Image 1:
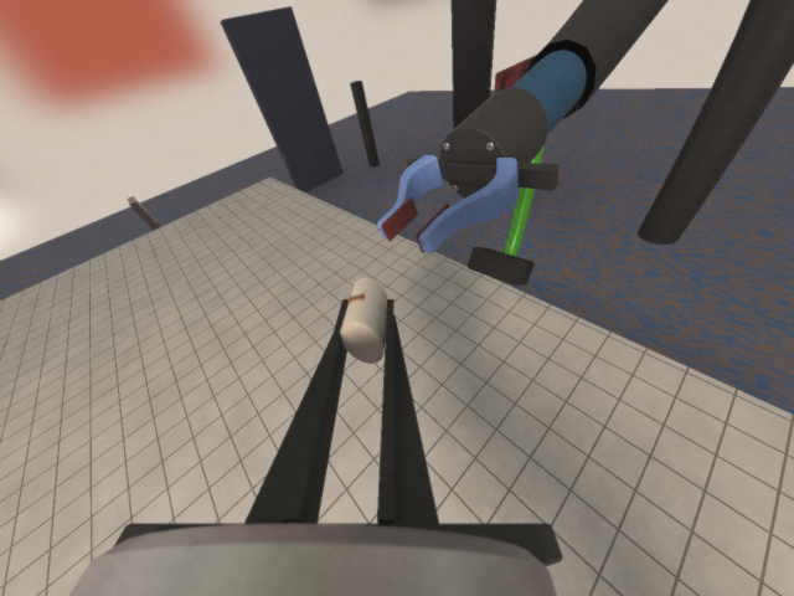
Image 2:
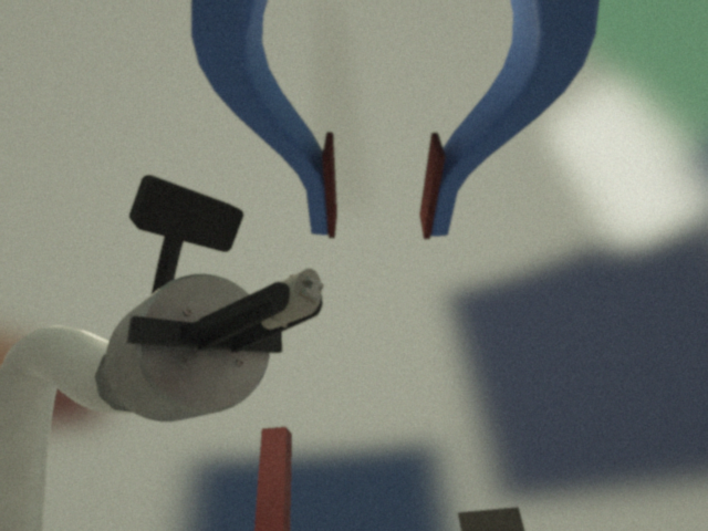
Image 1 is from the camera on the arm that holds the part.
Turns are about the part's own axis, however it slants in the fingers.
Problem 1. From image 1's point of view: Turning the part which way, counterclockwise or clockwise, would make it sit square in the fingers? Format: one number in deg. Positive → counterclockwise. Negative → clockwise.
-19

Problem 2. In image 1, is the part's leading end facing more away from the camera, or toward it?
Away

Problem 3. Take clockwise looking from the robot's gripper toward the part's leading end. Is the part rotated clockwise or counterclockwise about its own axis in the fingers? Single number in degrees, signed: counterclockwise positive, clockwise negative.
+19
